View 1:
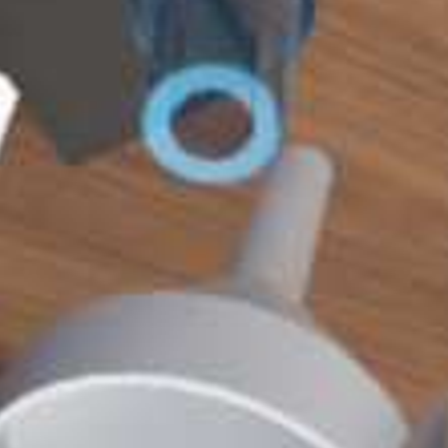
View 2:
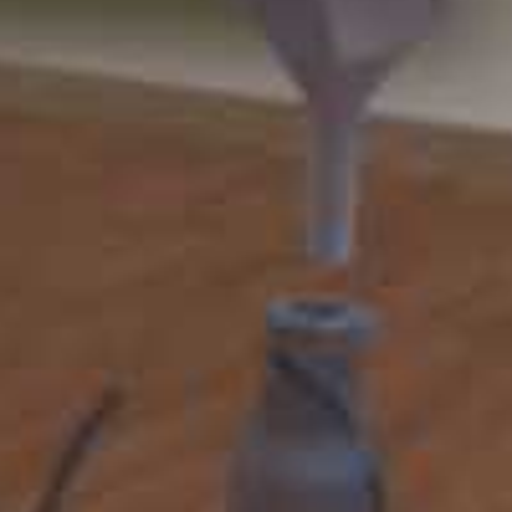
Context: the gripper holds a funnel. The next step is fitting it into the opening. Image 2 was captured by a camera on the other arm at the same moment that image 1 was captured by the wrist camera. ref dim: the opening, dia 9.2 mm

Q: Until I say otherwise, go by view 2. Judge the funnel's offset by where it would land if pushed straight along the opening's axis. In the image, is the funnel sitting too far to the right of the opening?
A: Yes

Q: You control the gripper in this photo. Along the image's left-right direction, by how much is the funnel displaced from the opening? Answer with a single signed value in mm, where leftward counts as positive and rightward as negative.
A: -1 mm
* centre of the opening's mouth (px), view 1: (211, 125)
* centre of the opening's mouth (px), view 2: (317, 310)

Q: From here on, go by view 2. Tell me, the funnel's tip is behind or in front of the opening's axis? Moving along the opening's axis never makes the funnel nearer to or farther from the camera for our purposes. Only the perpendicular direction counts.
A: behind

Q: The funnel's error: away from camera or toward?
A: Away from the camera.
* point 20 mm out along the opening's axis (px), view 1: (203, 243)
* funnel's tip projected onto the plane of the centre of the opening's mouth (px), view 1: (301, 137)
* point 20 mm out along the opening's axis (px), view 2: (330, 179)

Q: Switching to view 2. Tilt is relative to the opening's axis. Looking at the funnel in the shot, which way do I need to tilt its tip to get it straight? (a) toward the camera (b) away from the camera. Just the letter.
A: a

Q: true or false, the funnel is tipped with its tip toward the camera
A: false
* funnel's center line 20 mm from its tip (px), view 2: (334, 132)
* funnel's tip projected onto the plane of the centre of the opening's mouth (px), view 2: (324, 293)
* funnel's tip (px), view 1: (301, 171)
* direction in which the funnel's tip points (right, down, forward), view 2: [0.03, 0.83, 0.56]

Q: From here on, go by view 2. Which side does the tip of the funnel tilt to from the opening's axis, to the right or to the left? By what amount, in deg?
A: 2 degrees right

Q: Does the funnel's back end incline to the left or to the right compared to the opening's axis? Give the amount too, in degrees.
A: 2 degrees left
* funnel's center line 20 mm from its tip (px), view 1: (264, 284)
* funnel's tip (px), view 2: (328, 255)

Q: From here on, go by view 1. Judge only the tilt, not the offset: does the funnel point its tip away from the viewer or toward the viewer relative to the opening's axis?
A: away

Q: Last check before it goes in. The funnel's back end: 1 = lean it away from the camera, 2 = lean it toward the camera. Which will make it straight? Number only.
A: 1
